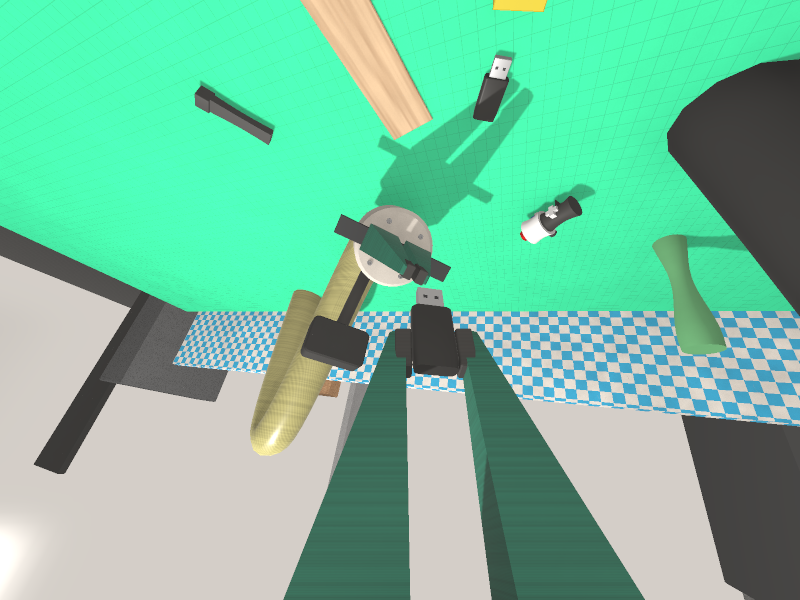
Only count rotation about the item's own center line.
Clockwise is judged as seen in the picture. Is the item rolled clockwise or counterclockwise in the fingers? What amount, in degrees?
Clockwise, 11°
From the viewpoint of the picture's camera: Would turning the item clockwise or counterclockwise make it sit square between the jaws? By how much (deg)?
Counterclockwise, 11°
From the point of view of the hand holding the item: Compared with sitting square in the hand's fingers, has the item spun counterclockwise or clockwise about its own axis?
Clockwise
